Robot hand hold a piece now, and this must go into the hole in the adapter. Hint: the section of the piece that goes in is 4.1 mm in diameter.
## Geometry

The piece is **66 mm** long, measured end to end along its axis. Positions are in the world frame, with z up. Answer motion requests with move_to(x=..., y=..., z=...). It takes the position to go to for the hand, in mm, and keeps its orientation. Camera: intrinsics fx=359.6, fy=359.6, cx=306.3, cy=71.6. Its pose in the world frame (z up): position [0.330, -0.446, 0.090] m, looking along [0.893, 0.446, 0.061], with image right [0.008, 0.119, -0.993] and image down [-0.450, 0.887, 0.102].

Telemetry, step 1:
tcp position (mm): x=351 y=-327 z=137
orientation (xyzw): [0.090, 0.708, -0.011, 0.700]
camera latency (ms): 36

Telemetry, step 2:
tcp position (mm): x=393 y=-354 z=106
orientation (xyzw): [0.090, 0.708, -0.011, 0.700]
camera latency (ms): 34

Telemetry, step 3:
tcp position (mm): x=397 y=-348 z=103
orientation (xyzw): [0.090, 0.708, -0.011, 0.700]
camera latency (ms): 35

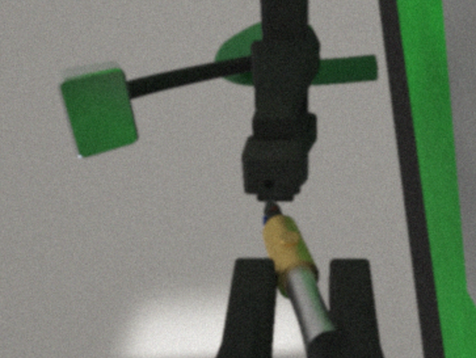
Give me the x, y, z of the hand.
x=397 y=-348 z=103

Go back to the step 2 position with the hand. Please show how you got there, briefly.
Now at x=397 y=-348 z=103
Move by x=-4 y=-6 z=3
x: 397 - 4 = 393
y: -348 - 6 = -354
z: 103 + 3 = 106
Final answer: move_to(x=393, y=-354, z=106)

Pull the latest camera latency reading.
35 ms

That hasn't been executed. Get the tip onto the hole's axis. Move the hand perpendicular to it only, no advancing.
move_to(x=397, y=-349, z=104)
